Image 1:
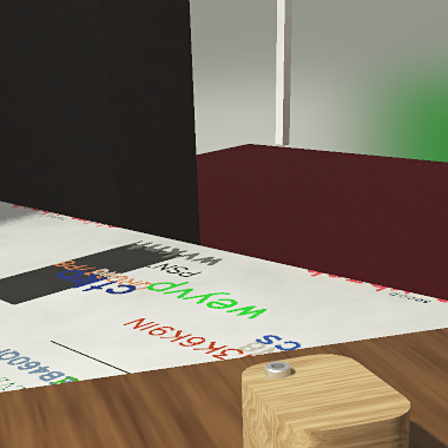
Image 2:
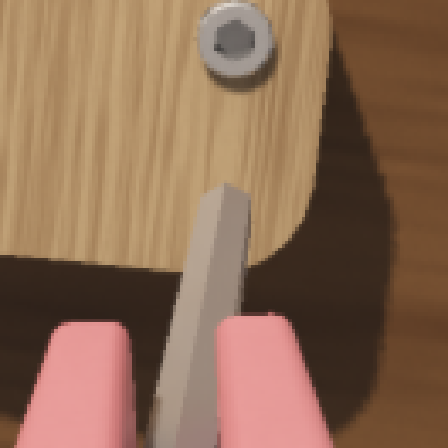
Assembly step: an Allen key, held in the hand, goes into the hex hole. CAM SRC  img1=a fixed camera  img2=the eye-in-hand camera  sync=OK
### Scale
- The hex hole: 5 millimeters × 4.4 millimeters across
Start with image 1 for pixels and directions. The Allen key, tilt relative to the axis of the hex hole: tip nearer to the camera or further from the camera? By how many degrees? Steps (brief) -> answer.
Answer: If it were straight, the Allen key would be seen about 81° from end-on
It's seen about 78° from end-on
Its back end leans 81 - 78 = 3° nearer to the camera, so its tip points further from the camera
Answer: 3 deg further

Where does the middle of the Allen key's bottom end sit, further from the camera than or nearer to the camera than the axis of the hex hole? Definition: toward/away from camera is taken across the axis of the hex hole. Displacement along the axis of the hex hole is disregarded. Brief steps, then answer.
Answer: Tip at [282, 144], hex hole at [277, 365]
Gap along the axis ≈ 71.8 mm
Pushed straight in, it lands at [284, 367]
Its miss has a component of 1.7 px nearer to the camera
Scale that way ≈ 1.15 px/mm
Offset = 1.7 / 1.15 = 1.5 mm
Answer: Nearer

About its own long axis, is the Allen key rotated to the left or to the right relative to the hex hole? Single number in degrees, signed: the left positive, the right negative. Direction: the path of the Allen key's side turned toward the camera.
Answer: -8
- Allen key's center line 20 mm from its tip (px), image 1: [283, 74]
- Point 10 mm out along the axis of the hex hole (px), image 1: [277, 337]
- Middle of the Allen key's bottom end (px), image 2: [226, 209]
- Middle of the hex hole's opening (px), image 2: [234, 40]
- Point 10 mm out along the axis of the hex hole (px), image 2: [237, 57]
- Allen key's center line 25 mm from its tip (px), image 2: [211, 294]
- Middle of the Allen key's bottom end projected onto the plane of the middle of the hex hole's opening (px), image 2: [214, 51]

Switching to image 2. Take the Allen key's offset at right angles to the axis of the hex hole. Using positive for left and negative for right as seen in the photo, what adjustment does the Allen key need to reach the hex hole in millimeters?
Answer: -2.3 mm

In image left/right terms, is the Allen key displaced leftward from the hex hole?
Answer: Yes
